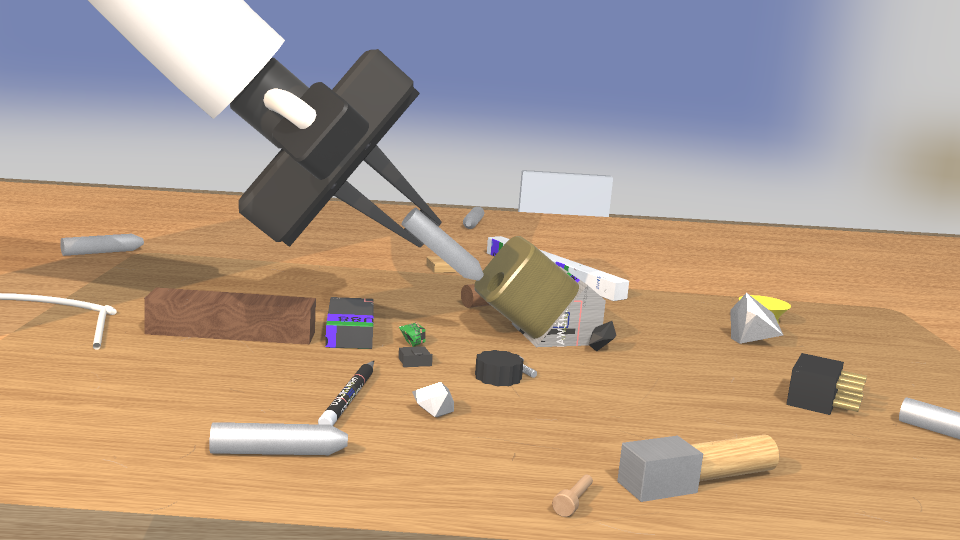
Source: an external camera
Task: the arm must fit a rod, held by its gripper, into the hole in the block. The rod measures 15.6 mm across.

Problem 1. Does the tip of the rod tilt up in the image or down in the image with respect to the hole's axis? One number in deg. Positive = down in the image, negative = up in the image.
1.2

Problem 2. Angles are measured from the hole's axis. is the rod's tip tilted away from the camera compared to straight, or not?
no

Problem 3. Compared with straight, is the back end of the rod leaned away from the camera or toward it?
Away from the camera
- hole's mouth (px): [495, 281]
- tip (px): [480, 277]
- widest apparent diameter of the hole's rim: 24 px
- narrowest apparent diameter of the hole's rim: 10 px
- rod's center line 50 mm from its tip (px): [428, 232]
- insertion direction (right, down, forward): [0.71, 0.58, 0.40]
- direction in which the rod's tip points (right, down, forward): [0.73, 0.62, 0.30]
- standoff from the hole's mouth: 12 mm
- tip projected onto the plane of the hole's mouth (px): [492, 286]
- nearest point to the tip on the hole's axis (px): [484, 272]
